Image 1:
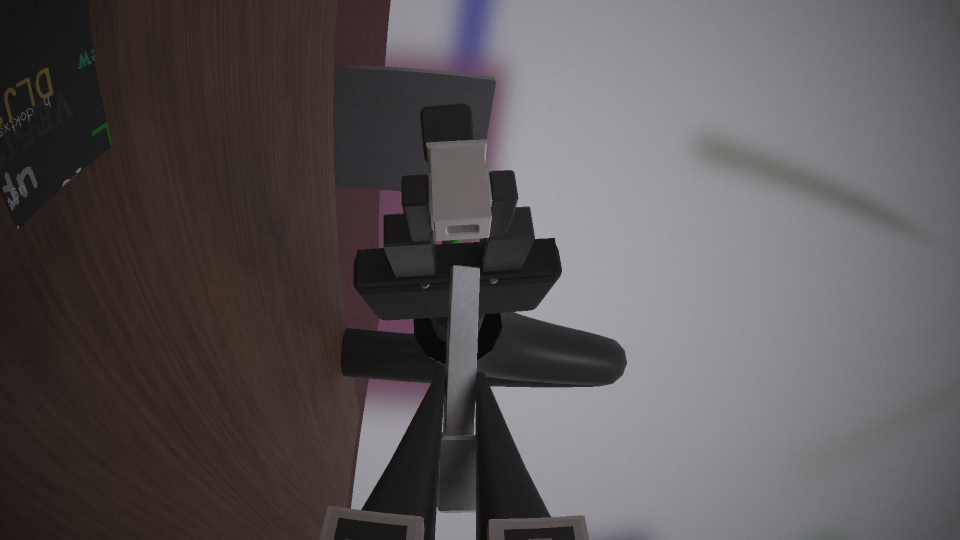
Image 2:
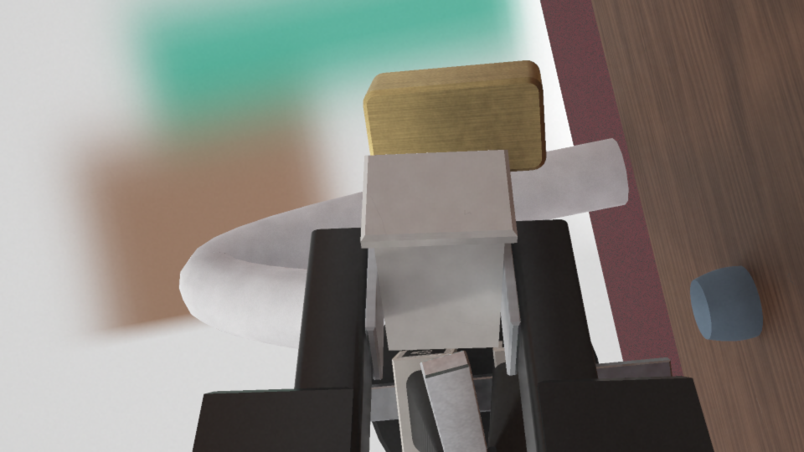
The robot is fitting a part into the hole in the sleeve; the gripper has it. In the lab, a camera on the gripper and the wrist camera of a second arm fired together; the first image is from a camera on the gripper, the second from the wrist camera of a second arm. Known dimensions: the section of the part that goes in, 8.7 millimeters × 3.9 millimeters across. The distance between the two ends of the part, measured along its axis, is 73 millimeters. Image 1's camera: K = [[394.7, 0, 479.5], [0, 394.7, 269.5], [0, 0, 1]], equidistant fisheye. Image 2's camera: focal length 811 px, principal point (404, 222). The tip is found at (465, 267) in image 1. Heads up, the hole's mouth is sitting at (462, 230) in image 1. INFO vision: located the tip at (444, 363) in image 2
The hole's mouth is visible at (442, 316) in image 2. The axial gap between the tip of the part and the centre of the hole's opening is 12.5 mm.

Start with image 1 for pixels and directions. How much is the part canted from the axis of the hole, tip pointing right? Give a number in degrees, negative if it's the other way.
7.1
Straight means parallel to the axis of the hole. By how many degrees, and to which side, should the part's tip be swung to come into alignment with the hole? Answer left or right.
7.1 degrees, left
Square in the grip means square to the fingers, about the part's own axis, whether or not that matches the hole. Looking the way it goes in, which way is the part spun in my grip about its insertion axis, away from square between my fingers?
Clockwise
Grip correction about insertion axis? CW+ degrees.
-11.8°
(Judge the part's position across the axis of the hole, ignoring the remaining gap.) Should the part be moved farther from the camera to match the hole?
No
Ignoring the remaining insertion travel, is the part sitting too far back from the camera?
Yes.
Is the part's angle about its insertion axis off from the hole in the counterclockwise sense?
No.
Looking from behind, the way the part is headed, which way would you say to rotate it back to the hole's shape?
Counterclockwise.
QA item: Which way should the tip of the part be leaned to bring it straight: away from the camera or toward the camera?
The tip should be leaned 6.4° away from the camera.
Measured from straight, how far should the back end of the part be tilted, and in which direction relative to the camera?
6.4°, toward the camera
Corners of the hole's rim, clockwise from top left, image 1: (447, 226), (478, 225), (477, 233), (447, 234)
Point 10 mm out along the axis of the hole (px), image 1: (465, 257)
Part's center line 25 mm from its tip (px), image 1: (461, 347)
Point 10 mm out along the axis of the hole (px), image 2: (443, 346)
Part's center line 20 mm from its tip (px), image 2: (459, 423)
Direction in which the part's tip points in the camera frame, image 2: [-0.18, -0.71, -0.68]
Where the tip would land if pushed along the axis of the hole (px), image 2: (443, 326)
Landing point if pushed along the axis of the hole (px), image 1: (462, 233)
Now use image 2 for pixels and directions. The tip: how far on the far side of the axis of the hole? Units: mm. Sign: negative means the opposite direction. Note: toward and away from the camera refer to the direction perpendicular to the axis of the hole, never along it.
-2.0
